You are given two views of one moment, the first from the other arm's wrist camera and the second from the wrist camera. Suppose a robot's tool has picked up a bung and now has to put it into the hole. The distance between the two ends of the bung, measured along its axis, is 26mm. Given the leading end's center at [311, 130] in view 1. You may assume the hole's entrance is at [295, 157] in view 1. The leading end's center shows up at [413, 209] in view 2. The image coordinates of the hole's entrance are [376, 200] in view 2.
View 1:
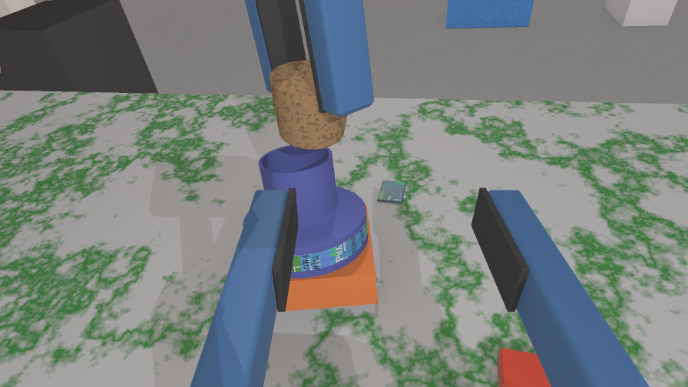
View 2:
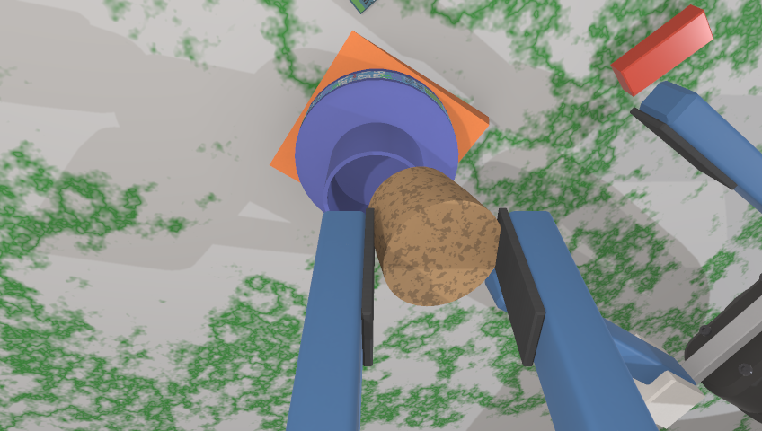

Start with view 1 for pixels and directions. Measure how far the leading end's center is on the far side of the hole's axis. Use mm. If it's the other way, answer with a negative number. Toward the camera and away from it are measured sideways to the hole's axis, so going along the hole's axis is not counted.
-8.3
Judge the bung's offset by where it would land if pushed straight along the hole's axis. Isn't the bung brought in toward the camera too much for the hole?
Yes
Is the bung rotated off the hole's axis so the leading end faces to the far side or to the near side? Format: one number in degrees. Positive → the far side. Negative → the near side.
14.5
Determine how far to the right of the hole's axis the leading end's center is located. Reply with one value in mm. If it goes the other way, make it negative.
9.4
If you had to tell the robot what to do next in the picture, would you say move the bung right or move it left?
I'd say move it left.
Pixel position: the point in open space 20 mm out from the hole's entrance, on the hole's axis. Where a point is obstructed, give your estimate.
[288, 117]
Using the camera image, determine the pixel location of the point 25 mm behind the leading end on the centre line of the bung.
[311, 78]
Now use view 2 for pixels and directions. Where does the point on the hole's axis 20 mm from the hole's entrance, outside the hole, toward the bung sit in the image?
[375, 231]
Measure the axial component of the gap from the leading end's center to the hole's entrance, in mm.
14.8 mm
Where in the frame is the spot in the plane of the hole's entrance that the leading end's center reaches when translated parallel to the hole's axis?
[410, 187]
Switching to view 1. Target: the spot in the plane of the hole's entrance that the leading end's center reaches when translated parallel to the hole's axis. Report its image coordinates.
[315, 160]
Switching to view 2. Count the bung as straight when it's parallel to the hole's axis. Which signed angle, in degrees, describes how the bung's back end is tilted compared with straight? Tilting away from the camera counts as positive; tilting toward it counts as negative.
+1.8°
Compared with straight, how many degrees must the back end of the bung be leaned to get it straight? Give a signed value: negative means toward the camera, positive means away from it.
-1.8°
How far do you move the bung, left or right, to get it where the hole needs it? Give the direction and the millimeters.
11.8 mm left
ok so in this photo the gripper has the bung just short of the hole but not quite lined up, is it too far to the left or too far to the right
too far to the right
